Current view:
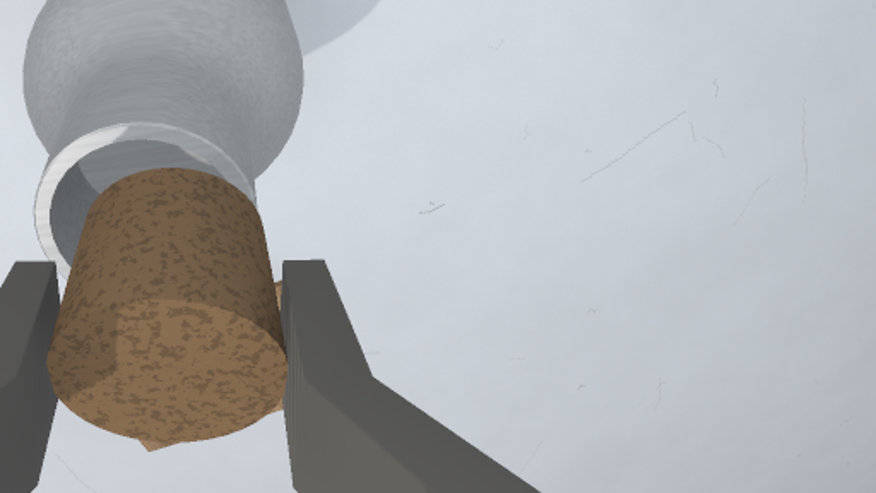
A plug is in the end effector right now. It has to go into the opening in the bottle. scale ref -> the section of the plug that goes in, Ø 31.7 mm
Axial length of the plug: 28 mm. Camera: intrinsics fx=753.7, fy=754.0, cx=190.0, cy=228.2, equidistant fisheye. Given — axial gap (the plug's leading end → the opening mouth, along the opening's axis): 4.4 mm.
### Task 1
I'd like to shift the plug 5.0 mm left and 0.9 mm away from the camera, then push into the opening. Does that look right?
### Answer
No. Swing the plug's tail end 9° toward the camera, pivoting on its leading end. Then make that move, and guide it straight in.
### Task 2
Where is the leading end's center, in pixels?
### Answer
(173, 238)
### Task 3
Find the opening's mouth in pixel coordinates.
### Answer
(144, 225)
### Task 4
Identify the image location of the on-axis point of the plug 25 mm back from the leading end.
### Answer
(168, 361)
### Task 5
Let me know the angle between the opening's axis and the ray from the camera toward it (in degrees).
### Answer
34°
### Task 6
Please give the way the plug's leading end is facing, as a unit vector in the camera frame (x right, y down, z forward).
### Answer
[0.02, -0.68, 0.73]
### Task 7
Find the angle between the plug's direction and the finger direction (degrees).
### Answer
15°
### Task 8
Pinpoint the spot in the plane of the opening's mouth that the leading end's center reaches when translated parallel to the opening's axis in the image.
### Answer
(174, 223)
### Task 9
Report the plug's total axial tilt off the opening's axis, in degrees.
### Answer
9°
